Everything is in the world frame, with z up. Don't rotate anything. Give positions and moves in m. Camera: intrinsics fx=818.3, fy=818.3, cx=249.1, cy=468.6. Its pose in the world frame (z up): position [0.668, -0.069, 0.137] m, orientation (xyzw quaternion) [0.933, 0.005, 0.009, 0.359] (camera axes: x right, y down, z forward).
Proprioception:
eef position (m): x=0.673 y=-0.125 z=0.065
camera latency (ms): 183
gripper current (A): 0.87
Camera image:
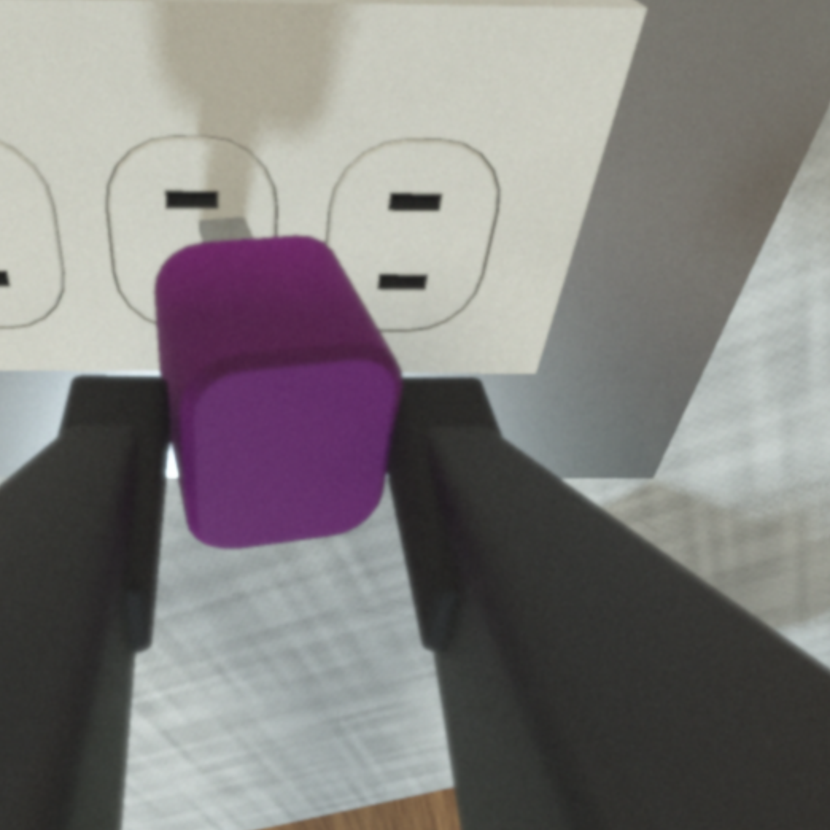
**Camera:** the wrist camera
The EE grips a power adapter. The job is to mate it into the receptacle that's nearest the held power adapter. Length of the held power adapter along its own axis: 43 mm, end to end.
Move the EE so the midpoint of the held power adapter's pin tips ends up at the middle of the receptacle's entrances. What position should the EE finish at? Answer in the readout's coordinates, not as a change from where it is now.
x=0.669 y=-0.125 z=0.058
